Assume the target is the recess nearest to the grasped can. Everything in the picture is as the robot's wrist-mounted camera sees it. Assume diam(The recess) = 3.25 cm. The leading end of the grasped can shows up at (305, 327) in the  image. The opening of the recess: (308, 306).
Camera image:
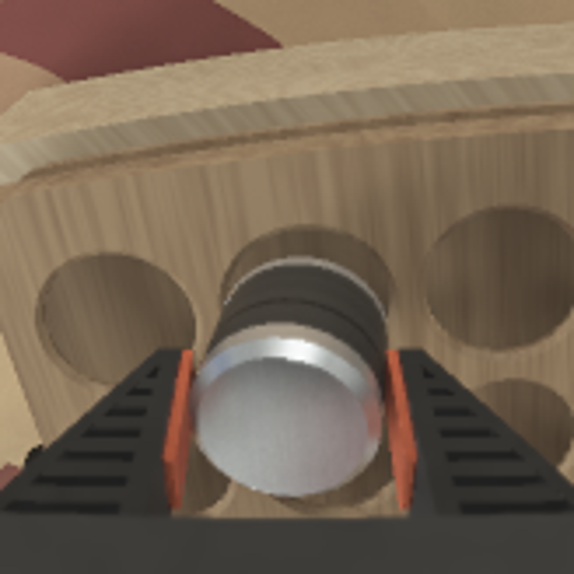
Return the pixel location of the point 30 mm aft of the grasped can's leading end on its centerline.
(283, 424)
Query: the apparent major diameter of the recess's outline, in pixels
164 px
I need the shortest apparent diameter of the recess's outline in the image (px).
142 px
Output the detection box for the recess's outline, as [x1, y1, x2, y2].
[226, 231, 390, 374]
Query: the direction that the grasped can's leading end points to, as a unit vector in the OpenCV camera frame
[0.13, -0.58, 0.81]
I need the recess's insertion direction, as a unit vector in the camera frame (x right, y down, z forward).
[0.04, -0.58, 0.81]
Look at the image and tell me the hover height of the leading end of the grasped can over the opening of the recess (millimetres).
11 mm
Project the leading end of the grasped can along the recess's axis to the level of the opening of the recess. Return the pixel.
(307, 297)
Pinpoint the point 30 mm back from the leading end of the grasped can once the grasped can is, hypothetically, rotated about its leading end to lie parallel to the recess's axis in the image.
(301, 425)
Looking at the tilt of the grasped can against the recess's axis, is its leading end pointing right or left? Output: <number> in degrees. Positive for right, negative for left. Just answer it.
5
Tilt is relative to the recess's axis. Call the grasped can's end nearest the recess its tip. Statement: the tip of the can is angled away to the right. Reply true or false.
true
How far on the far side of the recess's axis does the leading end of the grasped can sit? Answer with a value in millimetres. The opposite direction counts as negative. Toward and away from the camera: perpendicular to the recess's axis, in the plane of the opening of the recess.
-2
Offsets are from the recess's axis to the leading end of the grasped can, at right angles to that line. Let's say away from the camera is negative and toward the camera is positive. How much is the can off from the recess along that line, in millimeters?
+2 mm
